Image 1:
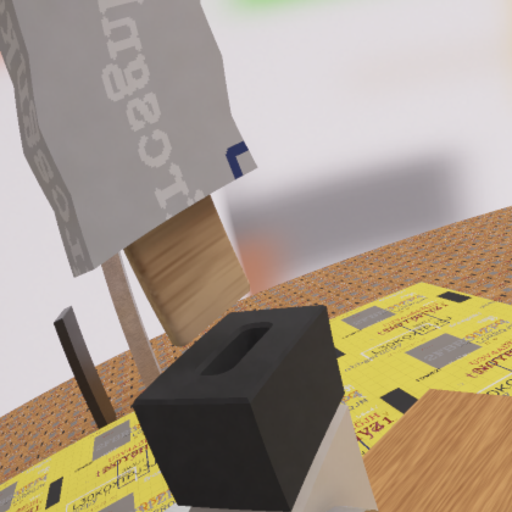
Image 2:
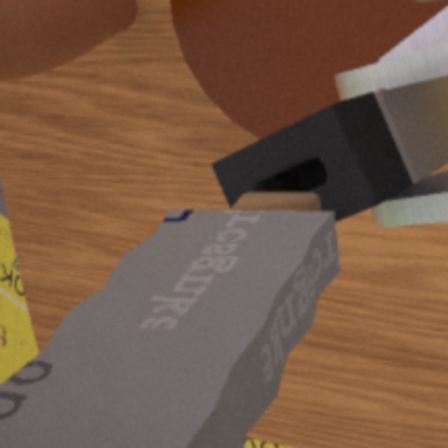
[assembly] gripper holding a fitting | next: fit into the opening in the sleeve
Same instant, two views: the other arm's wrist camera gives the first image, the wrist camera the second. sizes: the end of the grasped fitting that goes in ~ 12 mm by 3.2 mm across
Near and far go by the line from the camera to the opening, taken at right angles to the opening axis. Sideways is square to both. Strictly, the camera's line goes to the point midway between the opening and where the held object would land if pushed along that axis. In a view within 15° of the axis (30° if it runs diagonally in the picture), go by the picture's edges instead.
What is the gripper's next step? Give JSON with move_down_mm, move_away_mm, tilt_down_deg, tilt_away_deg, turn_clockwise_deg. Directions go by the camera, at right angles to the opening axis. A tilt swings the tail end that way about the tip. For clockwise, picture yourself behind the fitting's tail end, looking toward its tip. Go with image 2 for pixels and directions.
{"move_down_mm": -2.0, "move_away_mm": 0.1, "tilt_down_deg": -12, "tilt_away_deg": 8, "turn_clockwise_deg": -24}
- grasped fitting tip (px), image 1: (213, 316)
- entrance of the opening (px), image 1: (235, 346)
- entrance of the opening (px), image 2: (288, 184)
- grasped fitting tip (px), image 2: (281, 202)
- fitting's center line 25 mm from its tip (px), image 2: (218, 285)
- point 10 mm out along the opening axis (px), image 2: (252, 200)
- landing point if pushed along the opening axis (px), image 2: (295, 196)
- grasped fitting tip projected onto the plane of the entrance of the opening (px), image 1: (221, 347)
